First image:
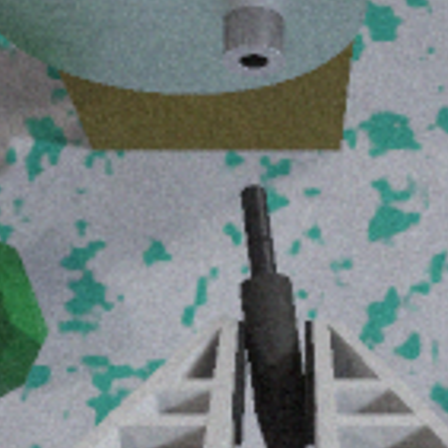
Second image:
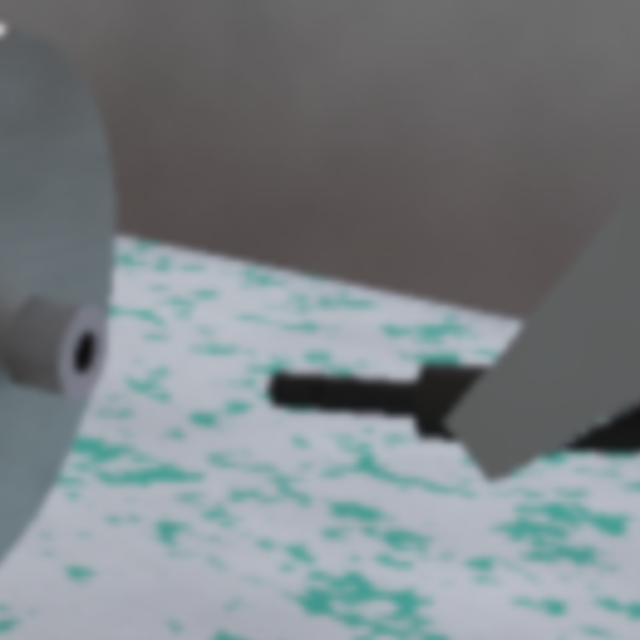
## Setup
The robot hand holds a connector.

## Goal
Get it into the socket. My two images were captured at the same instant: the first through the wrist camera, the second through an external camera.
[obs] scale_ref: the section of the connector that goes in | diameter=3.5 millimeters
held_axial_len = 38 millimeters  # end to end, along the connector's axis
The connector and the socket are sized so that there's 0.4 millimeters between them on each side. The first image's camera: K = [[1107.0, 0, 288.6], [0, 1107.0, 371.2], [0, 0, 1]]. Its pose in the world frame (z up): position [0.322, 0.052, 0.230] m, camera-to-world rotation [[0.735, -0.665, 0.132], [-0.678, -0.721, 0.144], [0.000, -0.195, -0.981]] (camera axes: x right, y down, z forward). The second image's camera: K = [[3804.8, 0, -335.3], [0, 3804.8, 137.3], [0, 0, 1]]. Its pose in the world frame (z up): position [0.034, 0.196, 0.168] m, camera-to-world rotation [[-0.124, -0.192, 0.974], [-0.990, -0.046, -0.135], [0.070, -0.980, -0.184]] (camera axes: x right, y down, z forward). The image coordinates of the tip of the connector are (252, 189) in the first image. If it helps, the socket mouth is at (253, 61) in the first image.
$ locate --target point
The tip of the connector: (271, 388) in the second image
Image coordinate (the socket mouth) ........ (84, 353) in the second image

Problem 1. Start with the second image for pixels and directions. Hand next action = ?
Tilt the connector's rear end 8 degrees down in the image and 6 degrees toward the camera, pivoting on its tip. Shift the connector 0.5 mm down in the image. Then guide it straight in.
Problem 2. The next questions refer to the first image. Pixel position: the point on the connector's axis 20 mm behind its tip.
(270, 326)
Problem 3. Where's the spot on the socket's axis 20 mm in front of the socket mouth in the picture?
(253, 196)
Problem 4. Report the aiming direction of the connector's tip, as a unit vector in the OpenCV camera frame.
[-0.13, -0.95, 0.30]
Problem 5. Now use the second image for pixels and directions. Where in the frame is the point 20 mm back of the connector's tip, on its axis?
(491, 405)
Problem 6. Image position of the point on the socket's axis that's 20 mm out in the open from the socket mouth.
(279, 396)
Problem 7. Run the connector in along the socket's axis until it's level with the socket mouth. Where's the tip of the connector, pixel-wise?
(84, 347)
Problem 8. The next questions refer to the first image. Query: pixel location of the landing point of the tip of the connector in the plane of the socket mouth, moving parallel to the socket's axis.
(253, 59)
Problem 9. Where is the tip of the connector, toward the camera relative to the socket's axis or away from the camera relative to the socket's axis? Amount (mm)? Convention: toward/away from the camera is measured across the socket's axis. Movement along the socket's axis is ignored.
0.5 mm toward
